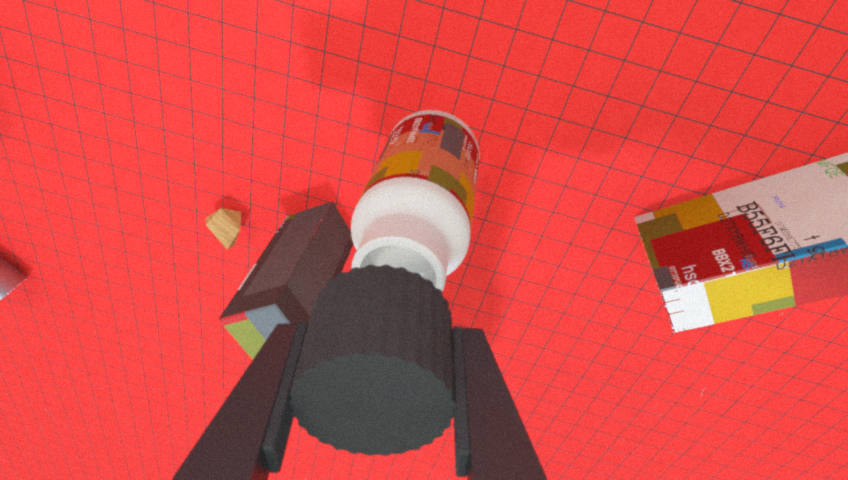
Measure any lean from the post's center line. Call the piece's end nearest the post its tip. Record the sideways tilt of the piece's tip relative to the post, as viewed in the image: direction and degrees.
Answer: Left, 7°
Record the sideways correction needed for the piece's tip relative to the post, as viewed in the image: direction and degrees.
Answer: Right, 7°
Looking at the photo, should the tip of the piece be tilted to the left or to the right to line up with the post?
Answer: To the right.
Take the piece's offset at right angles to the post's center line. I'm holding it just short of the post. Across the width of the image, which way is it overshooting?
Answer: To the left.
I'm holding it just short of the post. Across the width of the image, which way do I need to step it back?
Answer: To the right.
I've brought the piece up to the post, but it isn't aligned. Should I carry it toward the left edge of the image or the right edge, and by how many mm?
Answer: The right edge, 1 mm
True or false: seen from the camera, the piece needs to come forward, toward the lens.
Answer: False
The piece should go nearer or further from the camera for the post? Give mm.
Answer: Further, 3 mm.
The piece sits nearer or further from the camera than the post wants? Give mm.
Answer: Nearer, 3 mm.
